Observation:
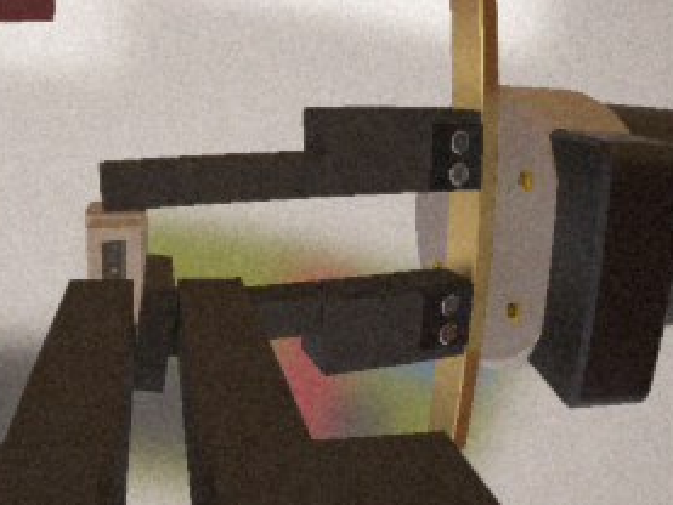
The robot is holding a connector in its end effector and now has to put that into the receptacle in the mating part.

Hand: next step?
Twist the connector 8° anticlockwise, as seen from its rear end. Shift the connector 0.8 cm to the left and 0.4 cm away from the viewer. Then guide it straight in.

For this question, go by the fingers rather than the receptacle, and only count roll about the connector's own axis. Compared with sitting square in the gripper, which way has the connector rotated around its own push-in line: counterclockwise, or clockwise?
It has rotated clockwise, by 8 degrees.

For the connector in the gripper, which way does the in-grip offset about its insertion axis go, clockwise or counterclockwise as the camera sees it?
clockwise

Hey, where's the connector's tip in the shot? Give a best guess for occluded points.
[153, 294]

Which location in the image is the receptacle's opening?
[114, 276]

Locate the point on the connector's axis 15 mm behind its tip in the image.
[153, 323]

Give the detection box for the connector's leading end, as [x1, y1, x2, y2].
[136, 252, 171, 334]

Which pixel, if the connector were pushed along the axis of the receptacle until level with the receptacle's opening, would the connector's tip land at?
[153, 262]
